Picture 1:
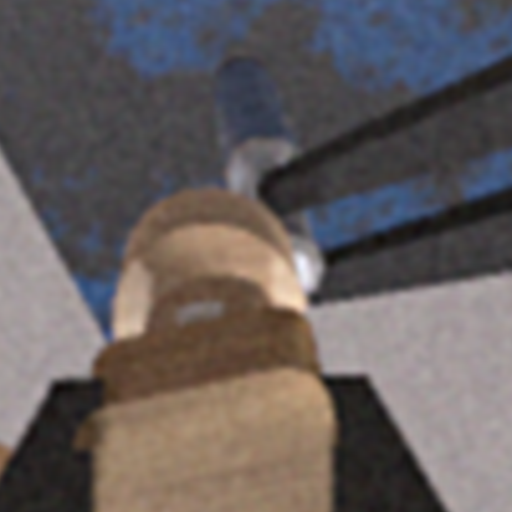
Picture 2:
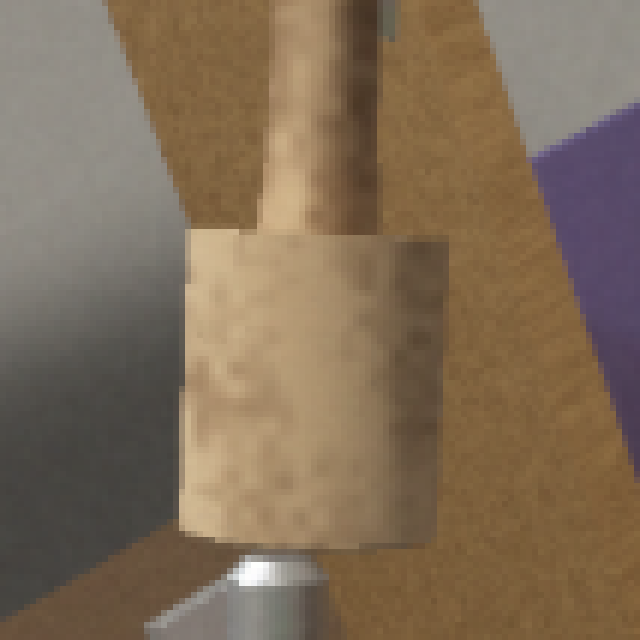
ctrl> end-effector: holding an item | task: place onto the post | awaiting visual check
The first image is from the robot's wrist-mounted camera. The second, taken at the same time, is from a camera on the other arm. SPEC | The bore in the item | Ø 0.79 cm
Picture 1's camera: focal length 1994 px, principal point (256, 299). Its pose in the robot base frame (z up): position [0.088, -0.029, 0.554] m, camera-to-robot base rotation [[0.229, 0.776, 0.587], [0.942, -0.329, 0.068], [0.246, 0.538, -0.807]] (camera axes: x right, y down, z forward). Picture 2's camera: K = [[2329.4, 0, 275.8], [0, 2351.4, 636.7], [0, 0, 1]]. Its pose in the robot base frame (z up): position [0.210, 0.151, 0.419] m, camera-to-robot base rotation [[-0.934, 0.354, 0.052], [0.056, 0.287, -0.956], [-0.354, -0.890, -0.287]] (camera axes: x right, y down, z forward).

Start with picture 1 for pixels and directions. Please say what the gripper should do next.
Move the item 8.8 mm right. Then guide it straight on.
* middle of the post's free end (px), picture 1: (289, 270)
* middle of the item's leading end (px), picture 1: (209, 272)
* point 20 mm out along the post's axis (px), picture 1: (301, 317)
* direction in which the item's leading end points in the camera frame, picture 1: [-0.03, -0.23, 0.97]
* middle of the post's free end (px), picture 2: (277, 557)
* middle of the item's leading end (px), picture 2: (307, 534)
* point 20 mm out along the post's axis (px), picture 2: (279, 269)
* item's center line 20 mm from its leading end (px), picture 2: (317, 260)
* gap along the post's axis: 0.4 mm
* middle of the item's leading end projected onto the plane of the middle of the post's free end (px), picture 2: (307, 540)
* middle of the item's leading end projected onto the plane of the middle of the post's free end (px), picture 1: (209, 271)
